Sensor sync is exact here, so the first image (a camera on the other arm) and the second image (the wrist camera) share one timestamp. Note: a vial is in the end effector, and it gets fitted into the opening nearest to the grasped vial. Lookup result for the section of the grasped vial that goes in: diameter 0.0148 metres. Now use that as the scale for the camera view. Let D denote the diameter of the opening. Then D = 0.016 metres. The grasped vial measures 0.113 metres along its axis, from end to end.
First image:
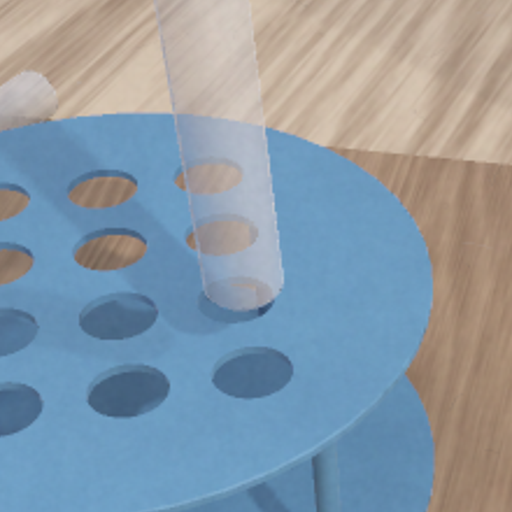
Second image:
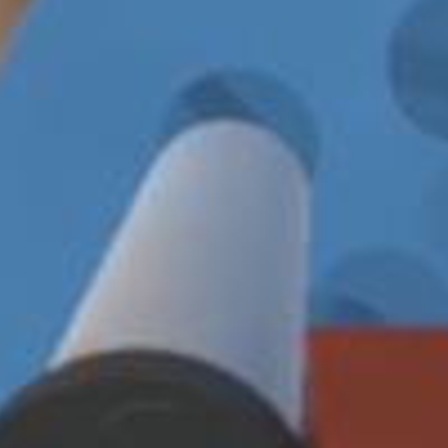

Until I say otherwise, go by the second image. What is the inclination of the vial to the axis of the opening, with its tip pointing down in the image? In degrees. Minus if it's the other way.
+3

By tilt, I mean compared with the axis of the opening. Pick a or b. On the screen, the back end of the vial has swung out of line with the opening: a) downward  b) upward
b

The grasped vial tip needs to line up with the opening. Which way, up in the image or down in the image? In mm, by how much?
1 mm up
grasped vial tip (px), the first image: (244, 287)
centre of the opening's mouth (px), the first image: (252, 372)
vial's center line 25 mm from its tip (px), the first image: (227, 174)
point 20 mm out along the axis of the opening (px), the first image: (242, 288)
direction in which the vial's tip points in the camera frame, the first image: [0.02, 0.67, 0.74]
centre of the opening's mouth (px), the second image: (237, 149)
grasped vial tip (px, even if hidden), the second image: (227, 201)
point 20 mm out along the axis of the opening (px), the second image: (228, 189)
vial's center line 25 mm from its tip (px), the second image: (215, 247)
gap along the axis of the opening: 19 mm
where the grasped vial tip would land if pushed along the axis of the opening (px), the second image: (237, 161)
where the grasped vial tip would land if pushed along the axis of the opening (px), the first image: (253, 368)

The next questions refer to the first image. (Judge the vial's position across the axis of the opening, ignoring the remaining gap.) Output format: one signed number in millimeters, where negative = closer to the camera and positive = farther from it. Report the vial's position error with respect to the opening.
1

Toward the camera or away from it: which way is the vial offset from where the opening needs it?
Away
